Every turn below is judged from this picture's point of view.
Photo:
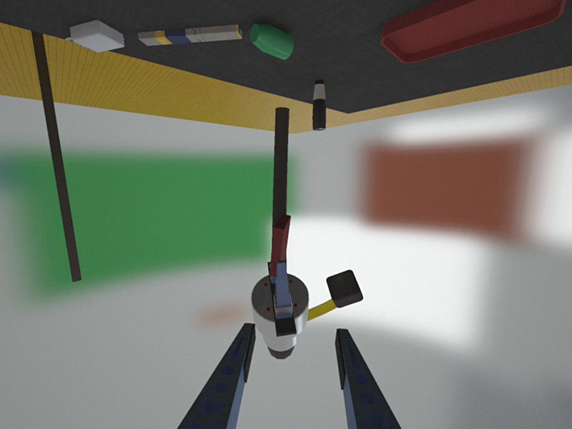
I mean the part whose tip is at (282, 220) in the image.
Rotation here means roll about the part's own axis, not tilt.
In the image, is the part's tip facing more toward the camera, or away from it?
Toward

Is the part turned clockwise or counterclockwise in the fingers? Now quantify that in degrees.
26.3° clockwise

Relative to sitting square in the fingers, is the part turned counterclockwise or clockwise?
Clockwise
